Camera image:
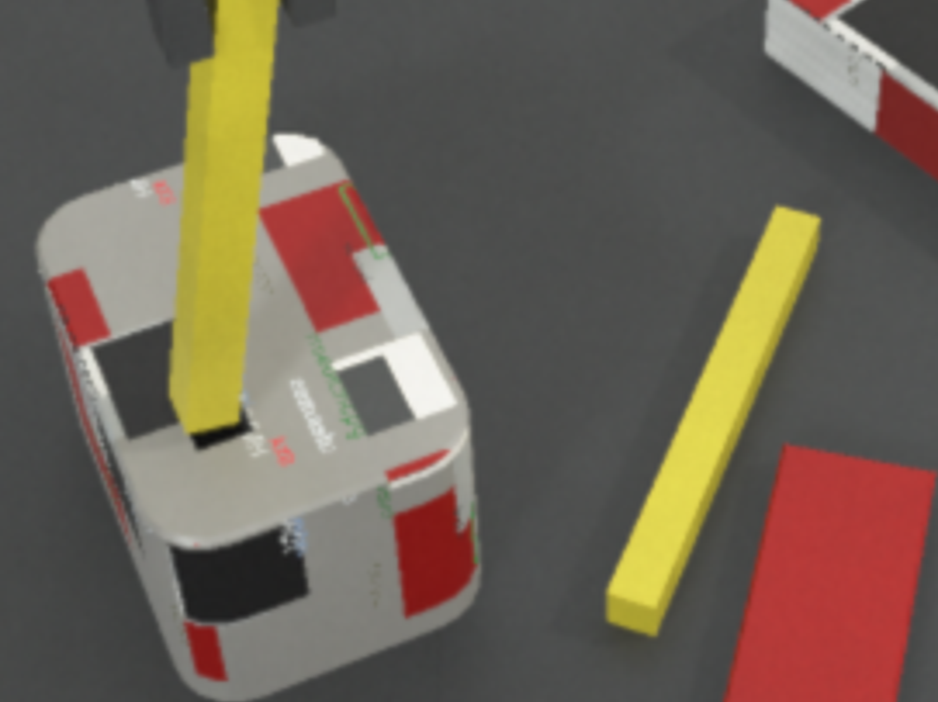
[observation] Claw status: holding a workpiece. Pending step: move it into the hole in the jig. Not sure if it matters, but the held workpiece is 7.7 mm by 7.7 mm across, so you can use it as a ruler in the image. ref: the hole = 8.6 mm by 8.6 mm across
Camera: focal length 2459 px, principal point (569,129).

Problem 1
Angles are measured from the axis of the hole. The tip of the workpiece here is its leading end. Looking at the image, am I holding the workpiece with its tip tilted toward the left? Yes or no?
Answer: Yes
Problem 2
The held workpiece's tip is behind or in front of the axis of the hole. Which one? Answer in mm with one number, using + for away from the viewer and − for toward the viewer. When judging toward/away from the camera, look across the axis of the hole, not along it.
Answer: 1
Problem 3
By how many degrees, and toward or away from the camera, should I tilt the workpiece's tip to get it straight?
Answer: 2 degrees, away from the camera.
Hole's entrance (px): (216,419)
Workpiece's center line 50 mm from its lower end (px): (224,147)
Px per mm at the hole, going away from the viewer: 5.6
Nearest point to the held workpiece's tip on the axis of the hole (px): (214,411)
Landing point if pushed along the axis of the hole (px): (205,416)
